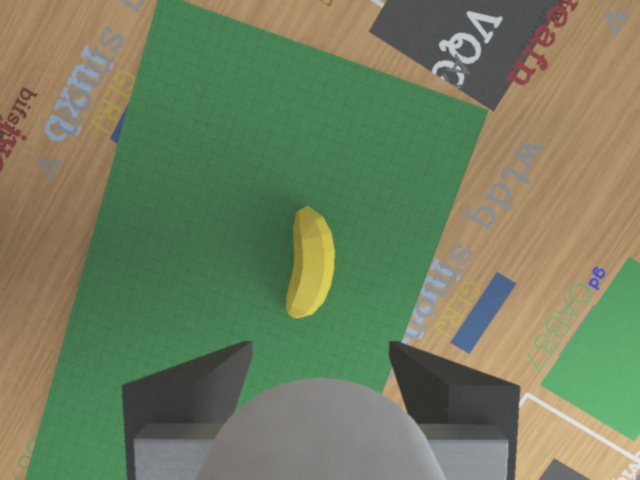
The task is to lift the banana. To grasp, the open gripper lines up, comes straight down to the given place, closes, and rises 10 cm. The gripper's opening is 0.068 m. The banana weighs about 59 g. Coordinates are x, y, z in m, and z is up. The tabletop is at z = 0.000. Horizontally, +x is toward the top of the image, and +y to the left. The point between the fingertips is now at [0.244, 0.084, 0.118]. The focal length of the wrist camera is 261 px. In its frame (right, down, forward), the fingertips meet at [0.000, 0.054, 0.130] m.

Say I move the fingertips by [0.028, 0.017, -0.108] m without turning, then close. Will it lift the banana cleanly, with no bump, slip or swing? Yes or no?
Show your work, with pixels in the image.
Open fingertips: [264, 260] and [339, 260]
Their height above the table: 0.009 m
Way in: clear.
The fingers overlap it by 0.021 m from their tips.
Width at the pads: 0.035 m
Once gripped, the pads press on it head-on.
Weight: about 59 g
Center of mass: [310, 265], 0.002 m horizontally from the middle of where it's gripped
The pads can hold that.
Answer: Yes
